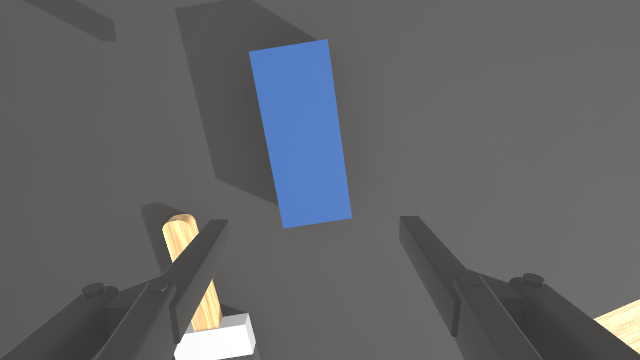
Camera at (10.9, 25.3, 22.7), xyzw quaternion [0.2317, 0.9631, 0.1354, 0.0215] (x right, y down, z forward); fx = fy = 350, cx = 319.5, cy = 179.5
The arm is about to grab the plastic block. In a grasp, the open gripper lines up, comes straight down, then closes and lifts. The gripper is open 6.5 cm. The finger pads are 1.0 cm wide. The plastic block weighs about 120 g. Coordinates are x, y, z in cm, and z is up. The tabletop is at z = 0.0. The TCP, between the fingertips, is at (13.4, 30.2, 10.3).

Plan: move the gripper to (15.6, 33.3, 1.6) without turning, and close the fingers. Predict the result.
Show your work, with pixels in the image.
Open fingertips: (254, 230) and (354, 228)
Their height above the table: 1.6 cm
Way in: clear.
Between the pads: nothing. They close 0.3 cm to the side of it.
Answer: The fingers miss it, and close on air.

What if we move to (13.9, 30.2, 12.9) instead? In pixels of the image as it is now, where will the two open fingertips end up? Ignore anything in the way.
(195, 273) and (403, 269)

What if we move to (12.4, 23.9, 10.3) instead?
(156, 62) and (351, 60)

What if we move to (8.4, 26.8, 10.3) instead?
(303, 87) and (491, 84)

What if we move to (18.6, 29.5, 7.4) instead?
(139, 240) and (277, 237)
